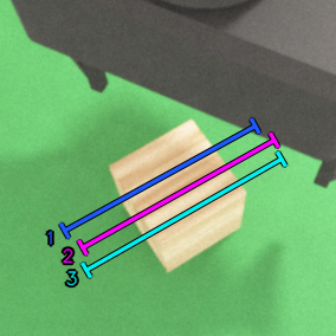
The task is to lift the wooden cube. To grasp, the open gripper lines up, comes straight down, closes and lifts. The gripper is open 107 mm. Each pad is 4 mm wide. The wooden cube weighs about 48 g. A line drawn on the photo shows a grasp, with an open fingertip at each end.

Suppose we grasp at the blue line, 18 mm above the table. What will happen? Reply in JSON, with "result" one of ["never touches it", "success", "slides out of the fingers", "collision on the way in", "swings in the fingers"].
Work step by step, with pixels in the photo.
Open fingertips: [64, 230] and [255, 126]
Way in: clear.
The fingers overlap it by 25 mm from their tips.
Width at the pads: 42 mm
Once gripped, the pads press on it head-on.
Weight: about 48 g
Center of mass: [179, 198], 16 mm horizontally from the middle of where it's gripped
The pads can hold that.
Answer: {"result": "success"}
